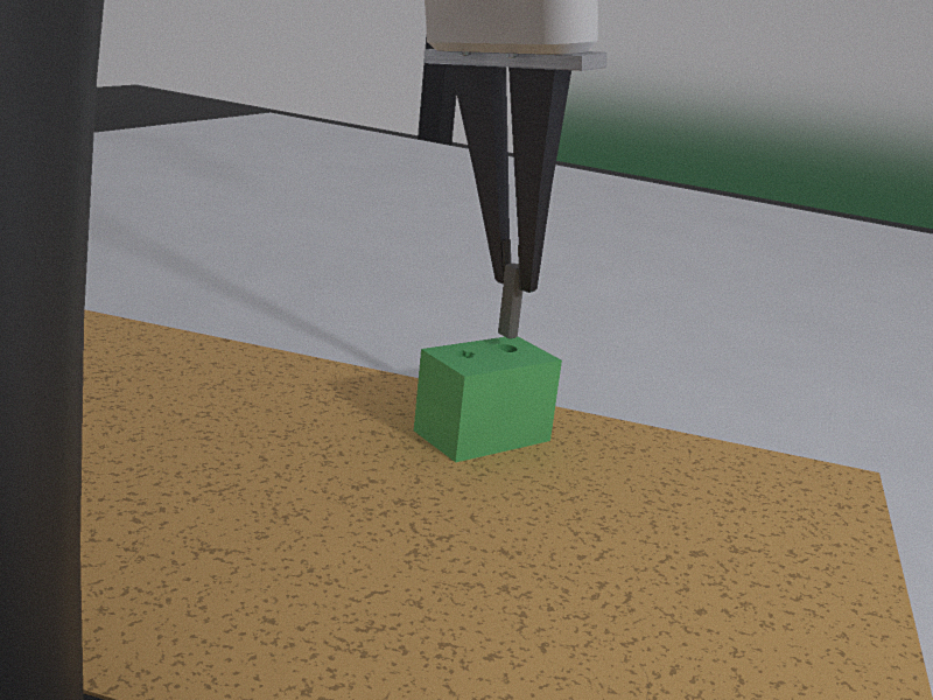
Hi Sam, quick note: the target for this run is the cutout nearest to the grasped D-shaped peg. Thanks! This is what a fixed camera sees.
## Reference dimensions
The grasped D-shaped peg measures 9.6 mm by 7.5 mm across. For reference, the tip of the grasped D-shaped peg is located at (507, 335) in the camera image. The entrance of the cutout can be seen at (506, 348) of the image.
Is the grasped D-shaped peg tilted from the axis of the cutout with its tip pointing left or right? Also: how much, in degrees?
0°
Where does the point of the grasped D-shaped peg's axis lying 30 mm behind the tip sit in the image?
(514, 273)
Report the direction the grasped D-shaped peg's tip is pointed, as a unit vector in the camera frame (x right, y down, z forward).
[-0.10, 0.93, 0.34]
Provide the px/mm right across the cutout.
2.1
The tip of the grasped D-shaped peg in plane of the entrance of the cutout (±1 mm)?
no
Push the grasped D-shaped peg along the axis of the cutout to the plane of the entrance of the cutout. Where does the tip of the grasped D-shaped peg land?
(505, 347)
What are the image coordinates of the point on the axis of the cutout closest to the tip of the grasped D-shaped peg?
(507, 335)
